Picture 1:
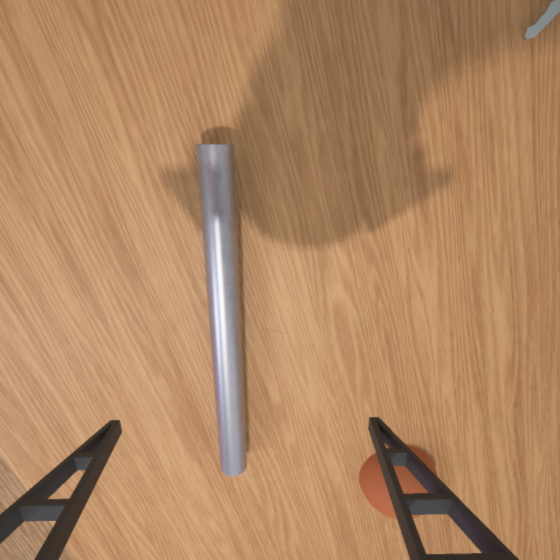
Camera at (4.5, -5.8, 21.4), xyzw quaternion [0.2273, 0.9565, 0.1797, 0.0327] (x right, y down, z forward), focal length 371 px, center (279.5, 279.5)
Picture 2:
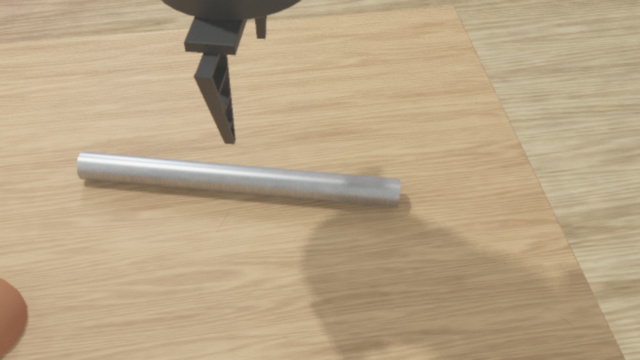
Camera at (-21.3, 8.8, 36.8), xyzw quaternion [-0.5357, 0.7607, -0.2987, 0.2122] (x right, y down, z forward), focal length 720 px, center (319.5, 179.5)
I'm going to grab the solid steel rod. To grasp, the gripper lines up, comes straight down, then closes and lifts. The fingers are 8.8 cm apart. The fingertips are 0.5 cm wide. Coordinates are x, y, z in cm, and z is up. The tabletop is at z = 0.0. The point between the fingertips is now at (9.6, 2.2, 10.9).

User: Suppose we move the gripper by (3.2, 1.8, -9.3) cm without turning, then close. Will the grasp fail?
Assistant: Yes.

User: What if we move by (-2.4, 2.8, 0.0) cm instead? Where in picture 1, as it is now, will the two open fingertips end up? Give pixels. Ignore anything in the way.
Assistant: (220, 455) and (456, 452)

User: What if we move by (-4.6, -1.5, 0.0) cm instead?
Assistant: (213, 340) and (483, 338)

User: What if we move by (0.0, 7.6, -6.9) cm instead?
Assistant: (240, 431) and (387, 429)

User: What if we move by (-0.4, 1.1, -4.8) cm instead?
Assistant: (179, 366) and (361, 364)

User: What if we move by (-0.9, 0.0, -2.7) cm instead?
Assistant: (164, 370) and (374, 368)

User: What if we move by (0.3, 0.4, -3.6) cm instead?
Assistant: (151, 377) and (346, 375)
